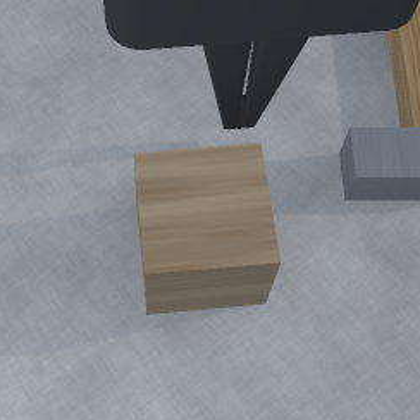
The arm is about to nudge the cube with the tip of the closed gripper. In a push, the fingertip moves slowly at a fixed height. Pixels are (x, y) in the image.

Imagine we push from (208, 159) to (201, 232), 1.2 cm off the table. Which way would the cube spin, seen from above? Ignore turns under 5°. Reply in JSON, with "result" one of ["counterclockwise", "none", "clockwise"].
{"result": "none"}
